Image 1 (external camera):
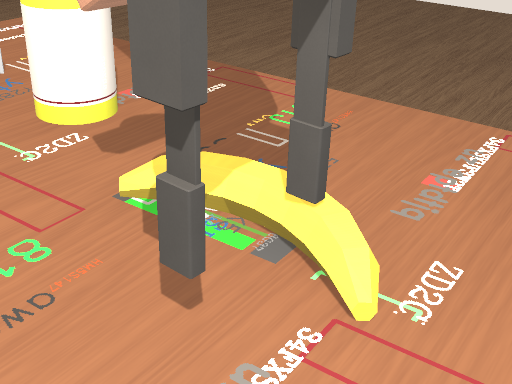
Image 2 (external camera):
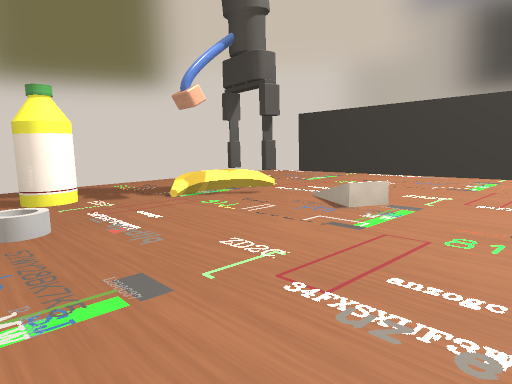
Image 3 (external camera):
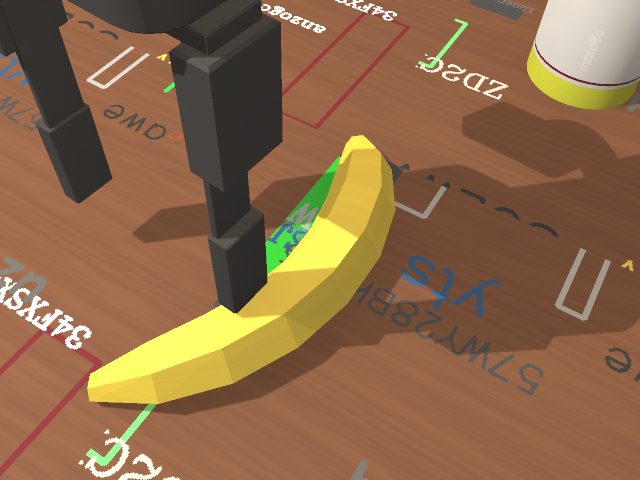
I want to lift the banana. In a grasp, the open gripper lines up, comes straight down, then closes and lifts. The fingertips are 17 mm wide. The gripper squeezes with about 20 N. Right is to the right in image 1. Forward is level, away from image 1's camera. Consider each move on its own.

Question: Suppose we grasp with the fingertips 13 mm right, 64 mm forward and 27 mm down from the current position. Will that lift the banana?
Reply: Yes.

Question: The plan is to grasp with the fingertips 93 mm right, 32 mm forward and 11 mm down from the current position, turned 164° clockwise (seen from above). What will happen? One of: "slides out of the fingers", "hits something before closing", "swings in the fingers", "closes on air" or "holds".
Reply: closes on air

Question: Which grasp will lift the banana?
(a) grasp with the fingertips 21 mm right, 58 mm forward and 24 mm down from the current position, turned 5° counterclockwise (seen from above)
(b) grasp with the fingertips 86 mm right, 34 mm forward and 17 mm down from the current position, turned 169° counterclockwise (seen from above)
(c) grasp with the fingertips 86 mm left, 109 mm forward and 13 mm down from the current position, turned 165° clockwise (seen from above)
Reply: (a)
